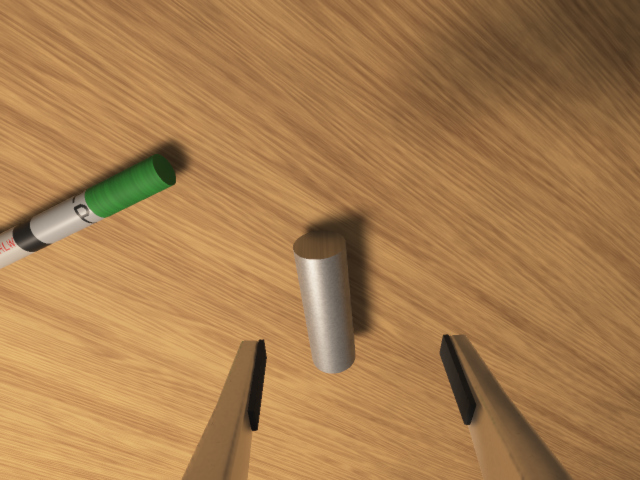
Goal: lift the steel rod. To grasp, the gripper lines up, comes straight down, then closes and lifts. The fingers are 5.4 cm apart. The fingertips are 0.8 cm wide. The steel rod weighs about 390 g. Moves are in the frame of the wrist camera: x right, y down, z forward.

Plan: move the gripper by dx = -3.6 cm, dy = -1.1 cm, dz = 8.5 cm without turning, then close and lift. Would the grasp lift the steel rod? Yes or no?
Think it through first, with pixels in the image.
Open fingertips: (220, 282) and (322, 279)
Their height above the table: 2.1 cm
Way in: a finger hits the steel rod at (324, 293).
Answer: No
